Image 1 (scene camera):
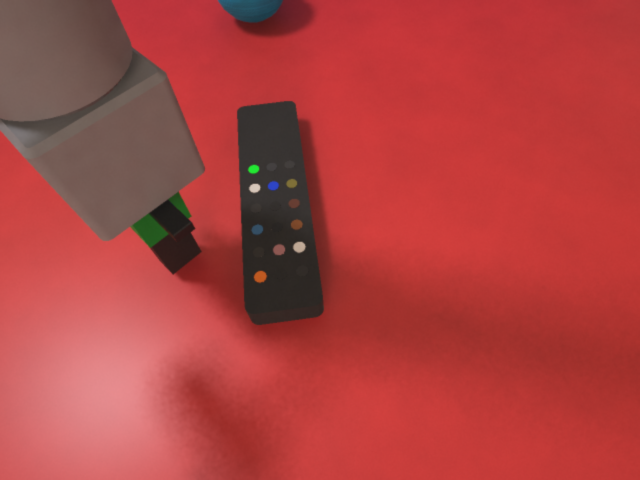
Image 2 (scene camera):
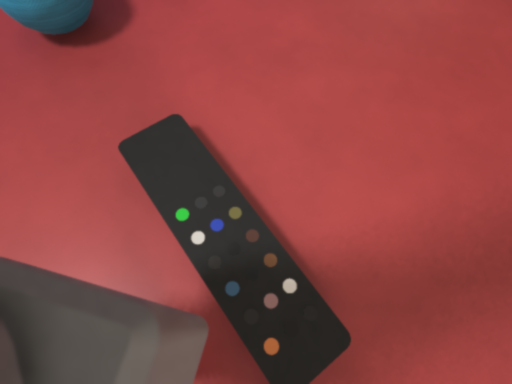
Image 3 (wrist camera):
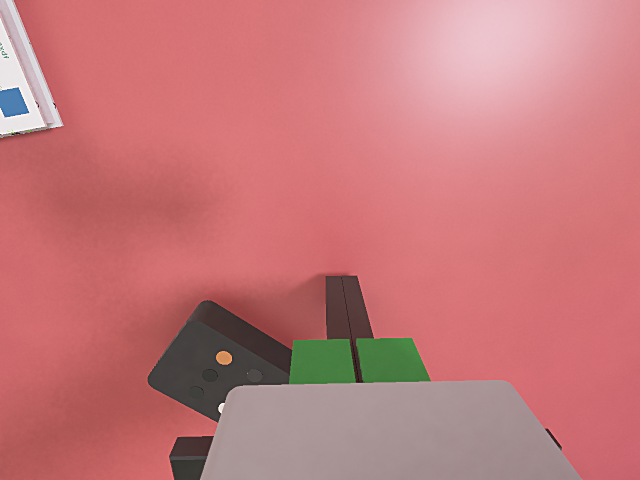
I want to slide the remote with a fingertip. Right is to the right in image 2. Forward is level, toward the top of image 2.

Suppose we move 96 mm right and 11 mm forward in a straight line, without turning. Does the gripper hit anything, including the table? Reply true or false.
true
